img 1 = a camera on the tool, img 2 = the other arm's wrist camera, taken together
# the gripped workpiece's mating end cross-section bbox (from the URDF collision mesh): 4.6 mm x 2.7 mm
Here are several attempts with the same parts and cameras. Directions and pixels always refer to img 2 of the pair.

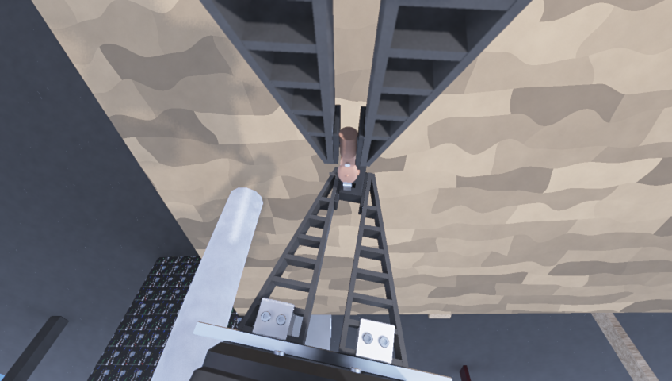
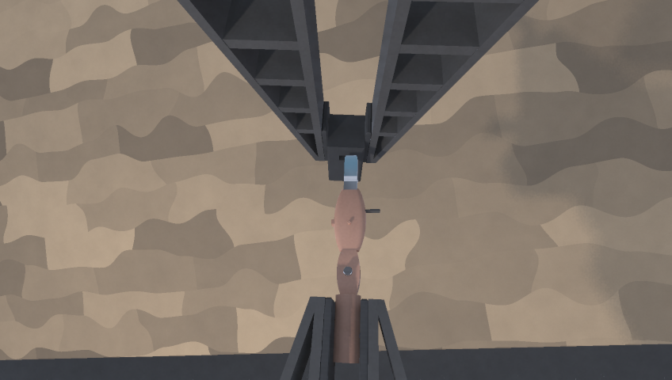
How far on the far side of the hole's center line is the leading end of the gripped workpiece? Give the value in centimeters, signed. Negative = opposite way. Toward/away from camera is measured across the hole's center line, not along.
-0.35

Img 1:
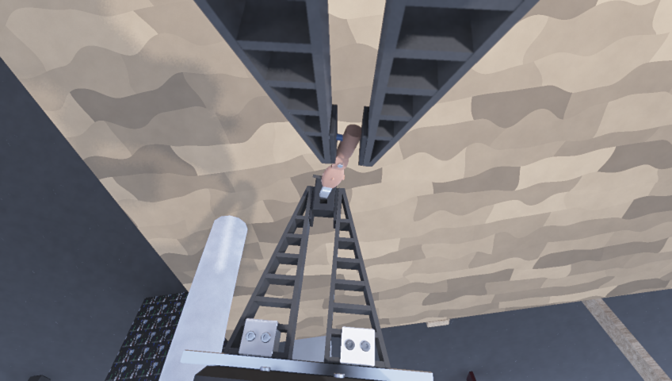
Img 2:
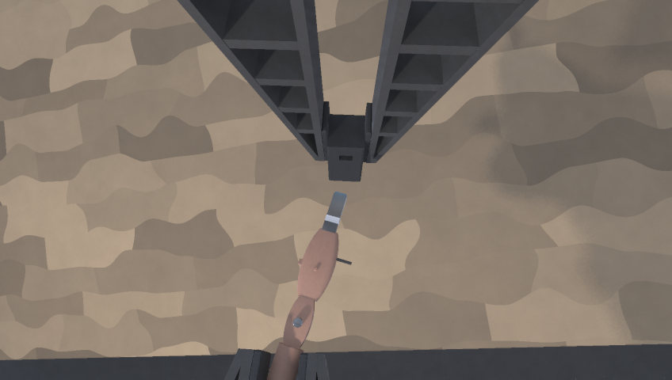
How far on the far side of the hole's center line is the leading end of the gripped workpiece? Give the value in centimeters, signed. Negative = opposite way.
-0.28

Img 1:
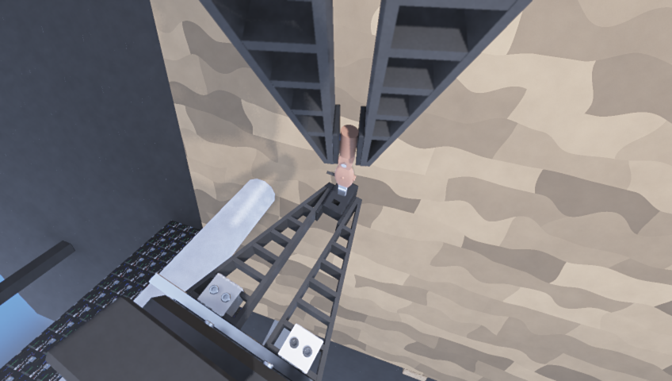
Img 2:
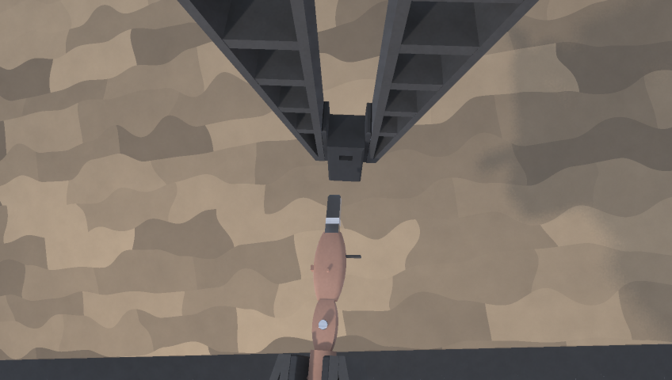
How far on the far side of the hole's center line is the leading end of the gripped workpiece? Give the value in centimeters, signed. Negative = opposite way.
0.10
